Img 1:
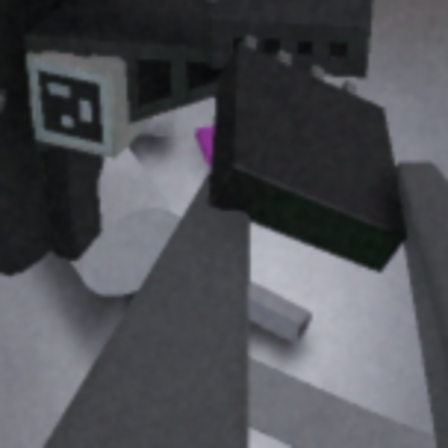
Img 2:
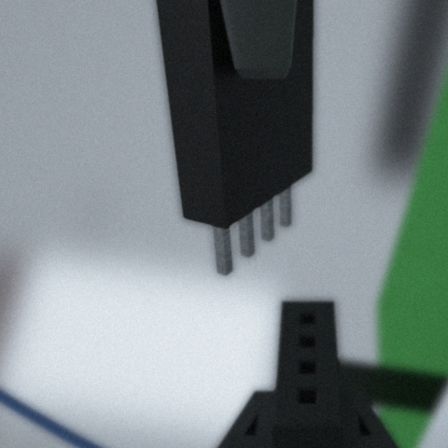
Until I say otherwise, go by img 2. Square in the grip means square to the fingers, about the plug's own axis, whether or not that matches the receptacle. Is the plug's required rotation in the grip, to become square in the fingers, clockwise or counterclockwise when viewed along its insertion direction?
Counterclockwise
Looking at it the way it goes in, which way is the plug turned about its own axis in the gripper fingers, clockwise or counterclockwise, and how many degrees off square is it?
27° clockwise
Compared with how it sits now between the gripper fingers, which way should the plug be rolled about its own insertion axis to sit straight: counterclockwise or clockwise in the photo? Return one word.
counterclockwise
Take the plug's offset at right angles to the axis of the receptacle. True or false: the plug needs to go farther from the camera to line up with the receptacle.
False
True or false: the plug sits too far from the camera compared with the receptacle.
True
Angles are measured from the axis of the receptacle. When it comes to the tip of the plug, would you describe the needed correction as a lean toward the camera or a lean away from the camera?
Away
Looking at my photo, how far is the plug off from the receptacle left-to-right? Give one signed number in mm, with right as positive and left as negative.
-6.6 mm
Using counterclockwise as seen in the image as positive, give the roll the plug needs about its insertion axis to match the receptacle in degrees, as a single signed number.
27
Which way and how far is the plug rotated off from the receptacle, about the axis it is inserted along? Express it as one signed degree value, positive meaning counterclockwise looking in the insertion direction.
-27°
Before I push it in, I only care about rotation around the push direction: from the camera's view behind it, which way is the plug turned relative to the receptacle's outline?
Clockwise
